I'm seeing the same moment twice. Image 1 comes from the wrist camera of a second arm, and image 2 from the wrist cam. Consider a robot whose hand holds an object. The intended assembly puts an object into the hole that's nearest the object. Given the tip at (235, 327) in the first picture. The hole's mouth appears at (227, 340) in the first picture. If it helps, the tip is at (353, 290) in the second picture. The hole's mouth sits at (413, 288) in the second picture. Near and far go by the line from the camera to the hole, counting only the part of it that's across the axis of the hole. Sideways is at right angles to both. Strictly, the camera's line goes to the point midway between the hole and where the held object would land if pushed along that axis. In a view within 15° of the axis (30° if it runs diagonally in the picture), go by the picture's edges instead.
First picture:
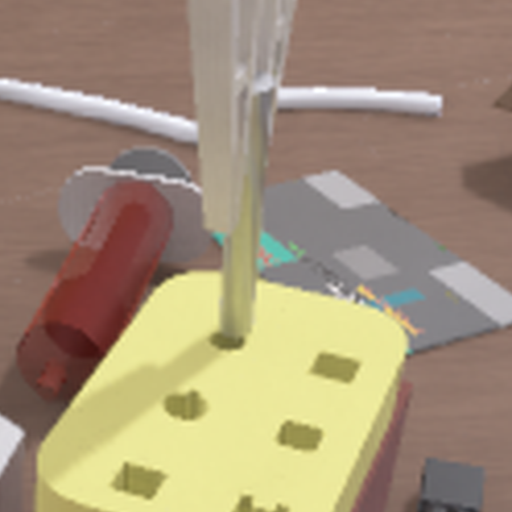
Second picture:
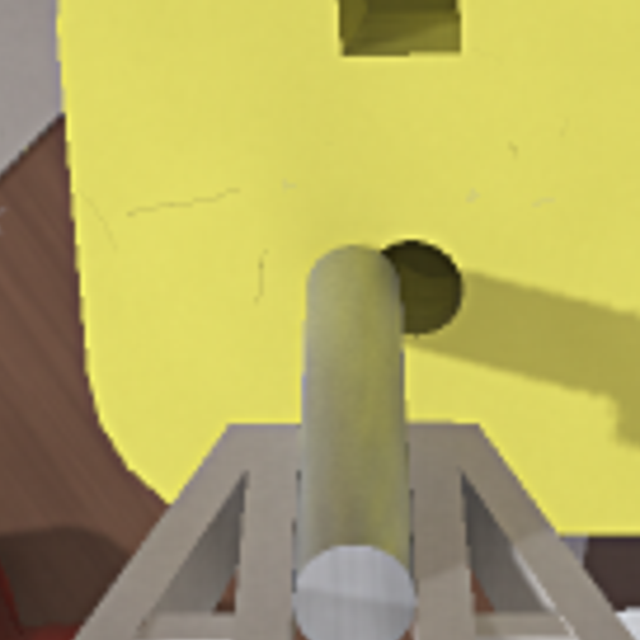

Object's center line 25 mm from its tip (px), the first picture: (244, 215)
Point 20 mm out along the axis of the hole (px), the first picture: (239, 243)
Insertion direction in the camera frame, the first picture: [-0.01, 0.76, 0.64]
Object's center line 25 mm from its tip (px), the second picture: (353, 422)
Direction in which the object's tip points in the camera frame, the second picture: [-0.02, -0.31, 0.95]
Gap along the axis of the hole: 1 mm
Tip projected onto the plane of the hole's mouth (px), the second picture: (354, 287)
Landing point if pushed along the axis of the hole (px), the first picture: (234, 329)
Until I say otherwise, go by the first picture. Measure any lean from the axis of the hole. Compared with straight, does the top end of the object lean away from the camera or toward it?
toward
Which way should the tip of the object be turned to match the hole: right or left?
Left
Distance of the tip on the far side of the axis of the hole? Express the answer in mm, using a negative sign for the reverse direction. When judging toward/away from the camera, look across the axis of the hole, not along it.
4
